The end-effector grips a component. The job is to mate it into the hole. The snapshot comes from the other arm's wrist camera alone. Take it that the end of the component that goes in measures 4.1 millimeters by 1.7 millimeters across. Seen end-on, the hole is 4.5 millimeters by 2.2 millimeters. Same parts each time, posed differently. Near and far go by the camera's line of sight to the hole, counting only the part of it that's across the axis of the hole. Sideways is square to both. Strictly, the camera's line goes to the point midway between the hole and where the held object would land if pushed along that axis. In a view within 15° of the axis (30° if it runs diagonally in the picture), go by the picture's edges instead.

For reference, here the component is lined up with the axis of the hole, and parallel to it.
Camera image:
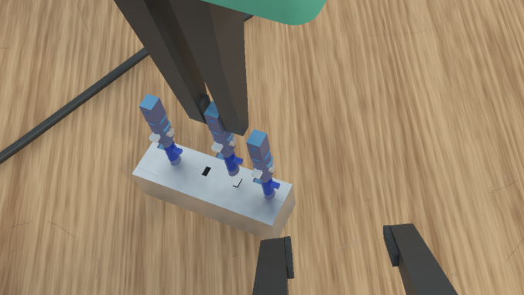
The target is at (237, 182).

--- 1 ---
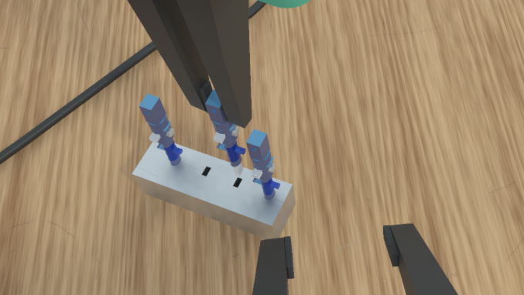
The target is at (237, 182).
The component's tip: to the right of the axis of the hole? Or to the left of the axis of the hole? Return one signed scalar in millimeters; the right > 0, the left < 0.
2.2

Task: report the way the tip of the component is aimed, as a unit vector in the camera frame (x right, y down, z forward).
[0.04, 0.50, 0.87]

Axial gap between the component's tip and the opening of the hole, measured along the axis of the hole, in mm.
10.3 mm

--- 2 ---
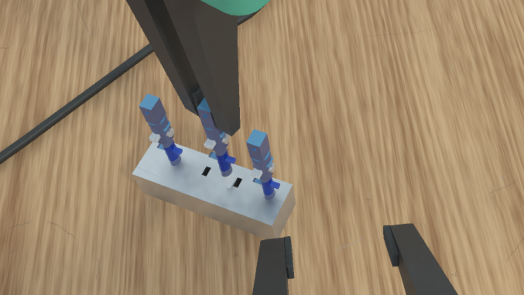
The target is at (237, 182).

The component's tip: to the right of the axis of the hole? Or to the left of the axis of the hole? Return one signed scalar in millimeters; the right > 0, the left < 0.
-3.3

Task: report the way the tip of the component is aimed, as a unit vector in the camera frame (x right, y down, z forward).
[0.04, 0.58, 0.81]

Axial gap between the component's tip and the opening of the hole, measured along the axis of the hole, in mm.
0.3 mm

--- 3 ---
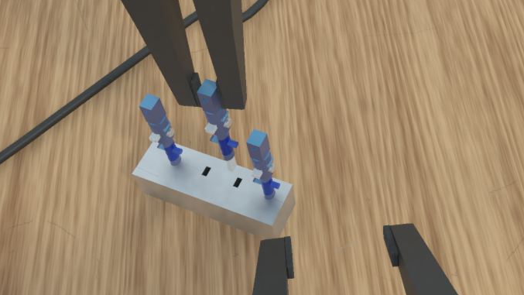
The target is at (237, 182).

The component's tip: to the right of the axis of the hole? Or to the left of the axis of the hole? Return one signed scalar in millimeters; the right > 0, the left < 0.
-0.1

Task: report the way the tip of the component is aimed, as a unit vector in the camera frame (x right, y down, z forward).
[0.04, 0.53, 0.85]

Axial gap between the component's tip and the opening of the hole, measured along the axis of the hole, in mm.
12.8 mm

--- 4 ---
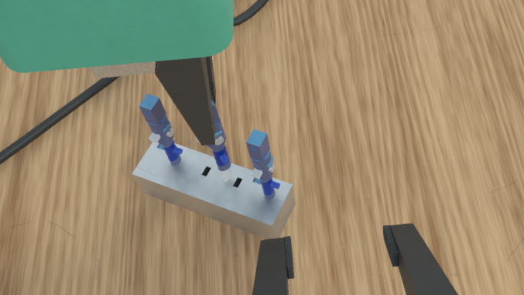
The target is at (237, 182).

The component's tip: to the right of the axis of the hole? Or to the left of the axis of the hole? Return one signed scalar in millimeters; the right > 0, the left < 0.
-3.2

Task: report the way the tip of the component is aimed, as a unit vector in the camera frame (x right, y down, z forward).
[0.04, 0.52, 0.85]

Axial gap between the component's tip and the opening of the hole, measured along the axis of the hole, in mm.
2.2 mm

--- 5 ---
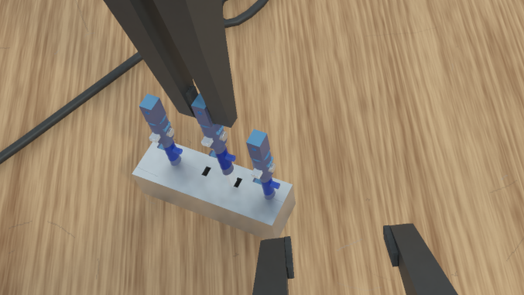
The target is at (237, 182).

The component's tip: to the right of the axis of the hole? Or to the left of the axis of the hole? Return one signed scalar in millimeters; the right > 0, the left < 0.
-1.9

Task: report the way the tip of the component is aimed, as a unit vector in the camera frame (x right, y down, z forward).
[0.10, 0.59, 0.80]

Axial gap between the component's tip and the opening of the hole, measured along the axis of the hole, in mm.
2.8 mm

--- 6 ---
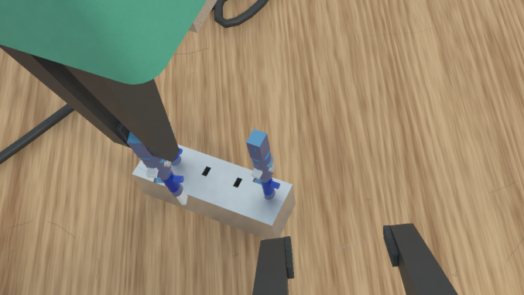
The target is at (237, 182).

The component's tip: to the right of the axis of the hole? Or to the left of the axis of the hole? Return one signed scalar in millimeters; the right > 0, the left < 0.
-23.6

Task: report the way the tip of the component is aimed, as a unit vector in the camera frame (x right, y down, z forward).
[0.11, 0.46, 0.88]

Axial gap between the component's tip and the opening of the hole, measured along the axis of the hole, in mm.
13.9 mm

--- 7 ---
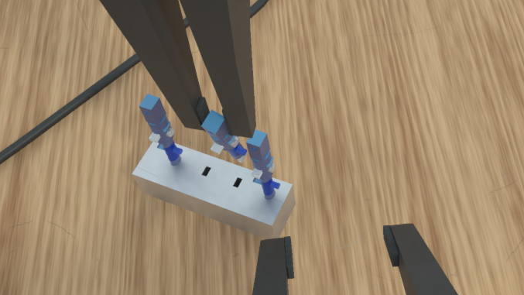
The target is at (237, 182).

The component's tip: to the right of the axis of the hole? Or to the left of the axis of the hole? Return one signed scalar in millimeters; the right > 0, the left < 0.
5.1

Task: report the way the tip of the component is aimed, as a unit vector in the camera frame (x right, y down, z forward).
[0.06, 0.22, 0.97]

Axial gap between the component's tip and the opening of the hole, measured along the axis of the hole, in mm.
20.8 mm
